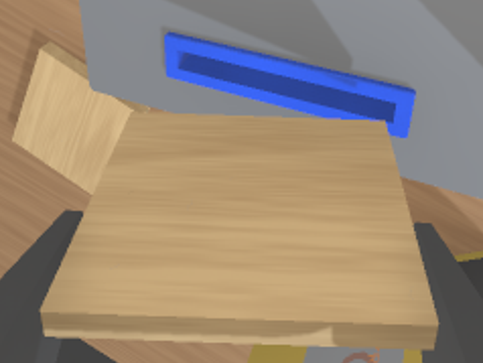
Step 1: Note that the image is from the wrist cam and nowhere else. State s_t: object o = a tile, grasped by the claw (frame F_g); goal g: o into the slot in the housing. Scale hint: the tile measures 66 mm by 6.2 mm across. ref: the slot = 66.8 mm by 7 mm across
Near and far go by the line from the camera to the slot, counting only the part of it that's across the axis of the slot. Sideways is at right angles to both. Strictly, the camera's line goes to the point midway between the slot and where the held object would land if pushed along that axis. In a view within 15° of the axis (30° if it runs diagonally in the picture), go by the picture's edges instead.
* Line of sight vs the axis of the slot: 41 degrees
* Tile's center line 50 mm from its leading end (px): (241, 310)
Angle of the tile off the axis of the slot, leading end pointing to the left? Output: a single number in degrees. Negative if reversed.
15
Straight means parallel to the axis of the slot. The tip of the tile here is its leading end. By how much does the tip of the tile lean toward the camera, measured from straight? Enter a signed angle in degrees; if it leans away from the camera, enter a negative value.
-10°
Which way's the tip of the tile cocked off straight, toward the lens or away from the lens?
Away
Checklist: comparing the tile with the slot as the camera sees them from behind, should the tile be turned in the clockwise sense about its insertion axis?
Yes
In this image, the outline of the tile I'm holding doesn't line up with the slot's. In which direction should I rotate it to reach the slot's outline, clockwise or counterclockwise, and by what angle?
Clockwise, 2°.
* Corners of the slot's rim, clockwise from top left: (176, 50), (396, 103), (392, 123), (177, 68)
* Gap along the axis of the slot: 18.1 mm
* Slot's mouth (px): (279, 85)
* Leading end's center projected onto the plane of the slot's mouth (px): (280, 85)
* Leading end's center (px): (258, 125)
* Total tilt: 18 degrees
